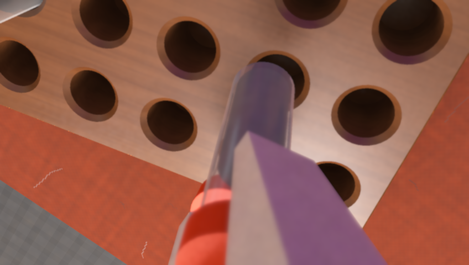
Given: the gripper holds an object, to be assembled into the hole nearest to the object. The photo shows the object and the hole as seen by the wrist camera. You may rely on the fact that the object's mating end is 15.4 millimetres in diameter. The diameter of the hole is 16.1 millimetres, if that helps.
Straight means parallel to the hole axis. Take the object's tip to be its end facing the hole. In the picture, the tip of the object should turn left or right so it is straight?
right
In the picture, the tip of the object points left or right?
left
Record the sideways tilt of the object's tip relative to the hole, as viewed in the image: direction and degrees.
Left, 7°
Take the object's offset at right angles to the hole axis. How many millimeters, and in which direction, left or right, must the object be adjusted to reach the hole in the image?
2.6 mm, right
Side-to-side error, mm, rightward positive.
-2.6 mm
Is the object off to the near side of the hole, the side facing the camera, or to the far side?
near
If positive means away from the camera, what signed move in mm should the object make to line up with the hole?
+6.4 mm
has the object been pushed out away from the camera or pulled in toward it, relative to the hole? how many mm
pulled in toward the camera, 6.4 mm
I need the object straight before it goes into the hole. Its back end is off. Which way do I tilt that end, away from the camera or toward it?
Toward the camera.
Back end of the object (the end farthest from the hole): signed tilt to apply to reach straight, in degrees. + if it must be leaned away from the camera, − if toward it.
-5°
